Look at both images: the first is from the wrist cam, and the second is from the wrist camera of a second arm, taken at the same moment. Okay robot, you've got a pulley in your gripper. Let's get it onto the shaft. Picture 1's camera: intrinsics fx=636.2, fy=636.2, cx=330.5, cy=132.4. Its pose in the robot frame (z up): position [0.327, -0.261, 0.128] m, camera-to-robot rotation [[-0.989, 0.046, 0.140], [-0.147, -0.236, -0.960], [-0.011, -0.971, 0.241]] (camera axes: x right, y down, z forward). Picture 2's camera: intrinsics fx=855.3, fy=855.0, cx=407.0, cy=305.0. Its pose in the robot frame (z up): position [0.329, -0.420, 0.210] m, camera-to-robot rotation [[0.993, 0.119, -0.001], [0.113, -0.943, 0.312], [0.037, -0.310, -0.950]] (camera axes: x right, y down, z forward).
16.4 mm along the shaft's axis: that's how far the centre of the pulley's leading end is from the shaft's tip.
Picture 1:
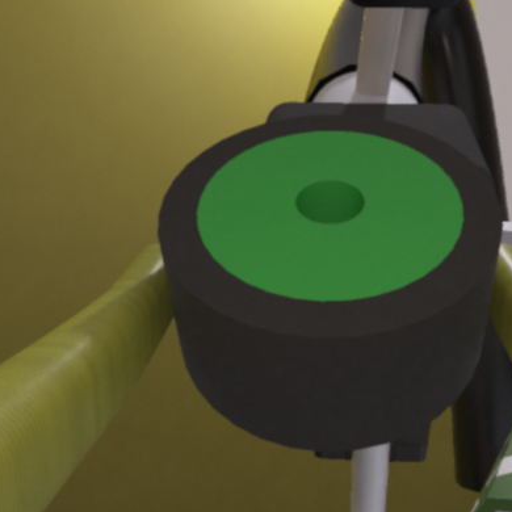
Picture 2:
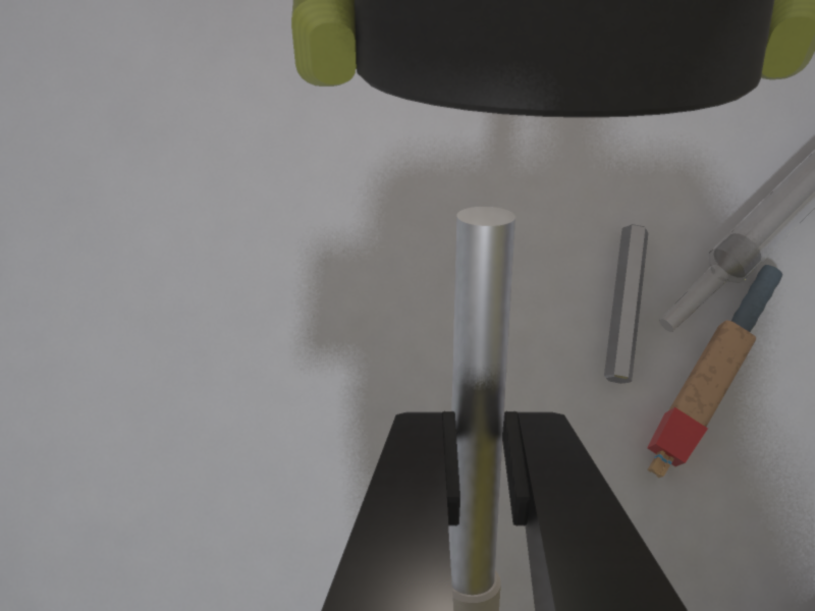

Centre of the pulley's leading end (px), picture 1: x=331, y=312
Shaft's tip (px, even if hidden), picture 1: x=374, y=366
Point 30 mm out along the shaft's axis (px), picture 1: x=380, y=233
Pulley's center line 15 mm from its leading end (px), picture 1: x=330, y=239
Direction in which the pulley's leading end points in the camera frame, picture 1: [0.01, 0.84, 0.54]
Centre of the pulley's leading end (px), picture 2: x=551, y=74
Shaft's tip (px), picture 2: x=486, y=216
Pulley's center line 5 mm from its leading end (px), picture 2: x=554, y=29
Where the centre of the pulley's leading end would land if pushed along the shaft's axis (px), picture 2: x=541, y=207
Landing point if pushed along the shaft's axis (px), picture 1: x=331, y=380

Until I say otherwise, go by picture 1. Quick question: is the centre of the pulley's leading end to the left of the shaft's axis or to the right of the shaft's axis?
Left

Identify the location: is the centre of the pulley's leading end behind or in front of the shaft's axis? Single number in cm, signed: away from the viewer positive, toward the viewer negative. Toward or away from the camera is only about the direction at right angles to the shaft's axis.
-0.31

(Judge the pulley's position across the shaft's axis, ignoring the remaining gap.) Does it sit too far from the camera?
No.

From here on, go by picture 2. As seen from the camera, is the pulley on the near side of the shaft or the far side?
far
